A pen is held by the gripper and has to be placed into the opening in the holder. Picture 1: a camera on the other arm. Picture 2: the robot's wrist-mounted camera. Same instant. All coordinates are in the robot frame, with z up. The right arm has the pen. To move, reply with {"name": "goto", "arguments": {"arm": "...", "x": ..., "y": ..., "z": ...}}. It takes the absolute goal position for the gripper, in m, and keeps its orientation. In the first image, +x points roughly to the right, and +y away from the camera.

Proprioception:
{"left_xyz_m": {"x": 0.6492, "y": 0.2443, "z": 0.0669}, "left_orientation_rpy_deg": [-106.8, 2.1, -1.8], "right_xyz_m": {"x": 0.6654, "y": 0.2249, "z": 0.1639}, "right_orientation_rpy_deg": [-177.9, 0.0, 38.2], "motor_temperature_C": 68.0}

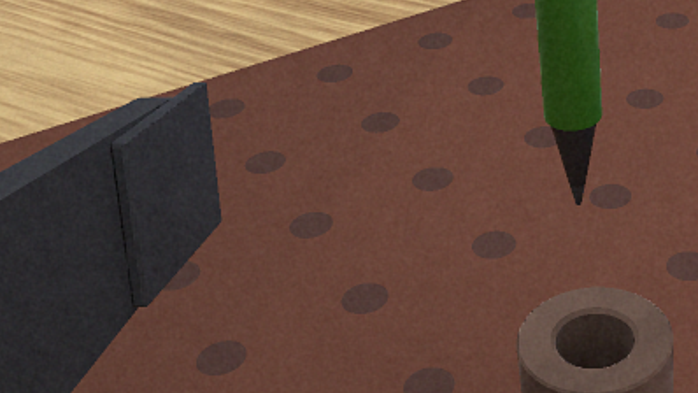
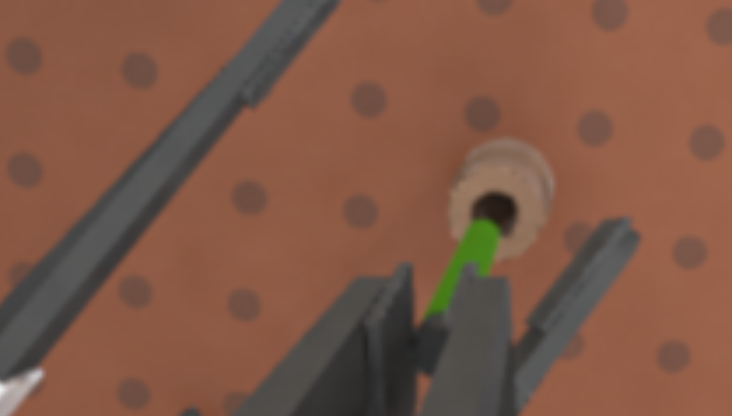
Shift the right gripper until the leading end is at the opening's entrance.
{"name": "goto", "arguments": {"arm": "right", "x": 0.6666, "y": 0.2233, "z": 0.1406}}
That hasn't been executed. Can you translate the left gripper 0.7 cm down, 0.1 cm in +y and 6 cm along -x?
{"name": "goto", "arguments": {"arm": "left", "x": 0.5892, "y": 0.2453, "z": 0.0599}}
